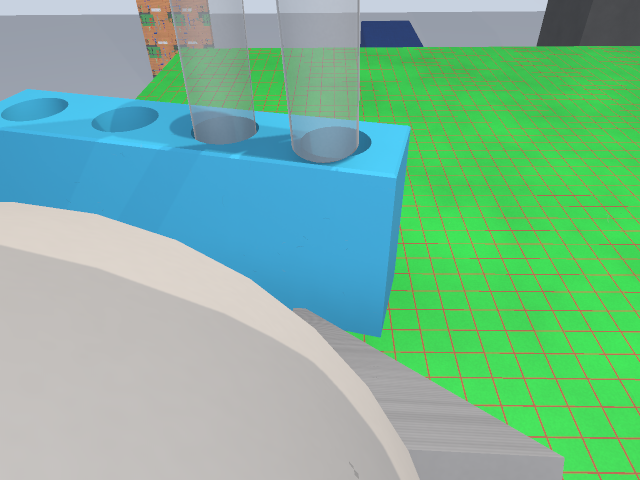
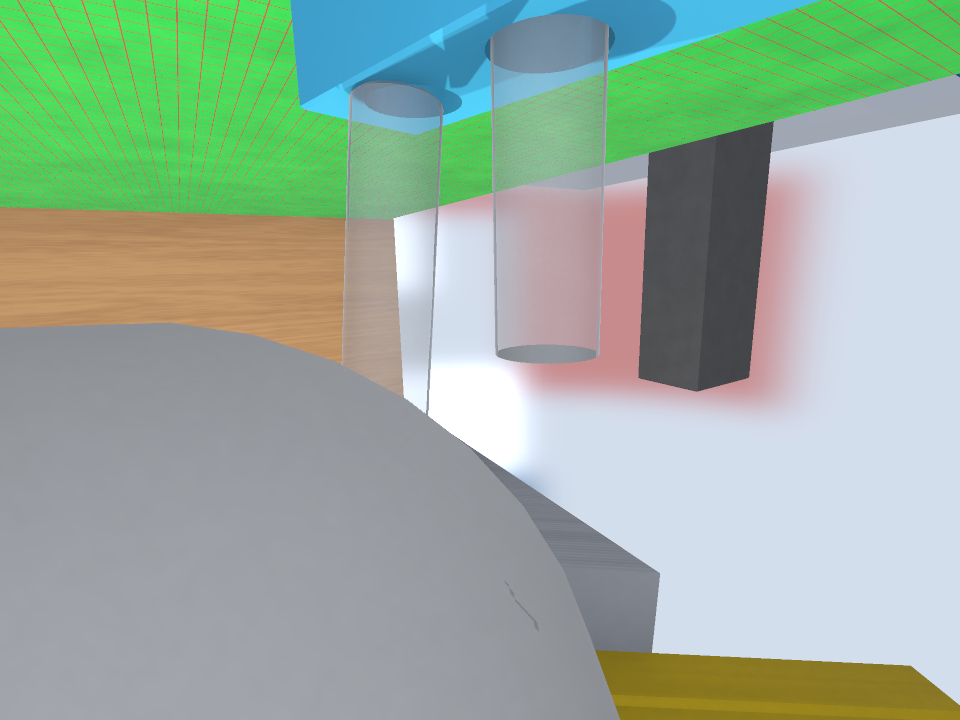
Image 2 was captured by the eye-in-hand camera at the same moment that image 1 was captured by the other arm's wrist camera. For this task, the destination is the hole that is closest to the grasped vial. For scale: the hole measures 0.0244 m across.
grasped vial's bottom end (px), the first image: (325, 145)
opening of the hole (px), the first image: (335, 141)
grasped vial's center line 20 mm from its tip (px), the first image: (322, 88)
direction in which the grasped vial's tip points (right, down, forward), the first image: [0.05, 0.72, 0.70]
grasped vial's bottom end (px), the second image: (397, 101)
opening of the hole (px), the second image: (413, 103)
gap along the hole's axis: 1 mm
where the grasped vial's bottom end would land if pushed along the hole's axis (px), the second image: (396, 94)
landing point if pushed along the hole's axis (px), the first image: (325, 149)
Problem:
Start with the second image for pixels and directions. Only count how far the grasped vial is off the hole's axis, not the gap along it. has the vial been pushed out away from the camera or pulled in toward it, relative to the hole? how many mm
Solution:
pulled in toward the camera, 6 mm
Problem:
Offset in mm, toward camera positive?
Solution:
6 mm
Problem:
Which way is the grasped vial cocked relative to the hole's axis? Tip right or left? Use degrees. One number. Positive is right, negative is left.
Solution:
+5
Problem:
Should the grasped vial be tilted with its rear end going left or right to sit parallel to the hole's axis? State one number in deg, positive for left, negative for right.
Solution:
-5
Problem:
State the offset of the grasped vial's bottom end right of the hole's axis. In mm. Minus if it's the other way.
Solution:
-4
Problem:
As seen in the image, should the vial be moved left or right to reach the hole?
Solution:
Right
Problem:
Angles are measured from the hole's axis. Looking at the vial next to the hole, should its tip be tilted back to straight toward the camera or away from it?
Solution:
Its tip should be tilted back toward the camera.
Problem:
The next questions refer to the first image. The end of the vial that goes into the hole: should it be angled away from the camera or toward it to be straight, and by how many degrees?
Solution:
Toward the camera, 7°
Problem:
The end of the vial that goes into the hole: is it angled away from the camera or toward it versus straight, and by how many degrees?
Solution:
Away from the camera, 7°
